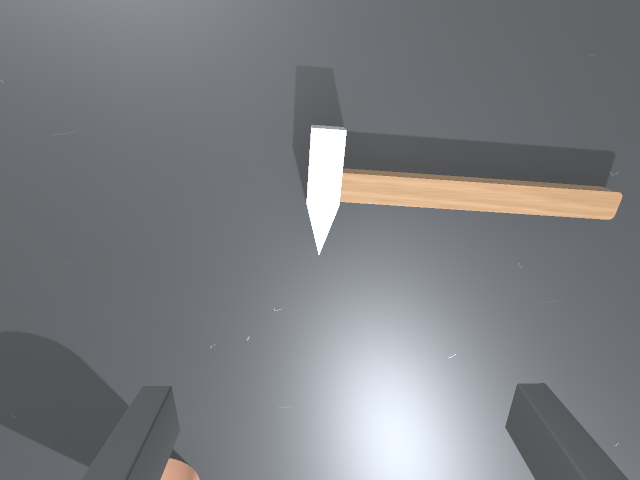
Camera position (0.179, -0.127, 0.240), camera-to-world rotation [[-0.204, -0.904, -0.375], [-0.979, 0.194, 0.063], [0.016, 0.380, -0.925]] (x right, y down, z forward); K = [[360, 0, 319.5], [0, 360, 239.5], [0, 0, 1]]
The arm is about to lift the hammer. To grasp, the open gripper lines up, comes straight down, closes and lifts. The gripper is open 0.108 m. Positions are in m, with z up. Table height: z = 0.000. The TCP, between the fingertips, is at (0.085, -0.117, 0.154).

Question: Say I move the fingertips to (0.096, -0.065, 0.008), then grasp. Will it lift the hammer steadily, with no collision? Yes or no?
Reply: No

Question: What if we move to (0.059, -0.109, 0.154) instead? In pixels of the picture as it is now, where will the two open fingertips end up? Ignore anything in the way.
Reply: (178, 467) and (486, 464)

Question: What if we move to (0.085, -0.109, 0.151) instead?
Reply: (153, 408) and (481, 405)

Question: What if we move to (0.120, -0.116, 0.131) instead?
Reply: (159, 278) and (473, 278)
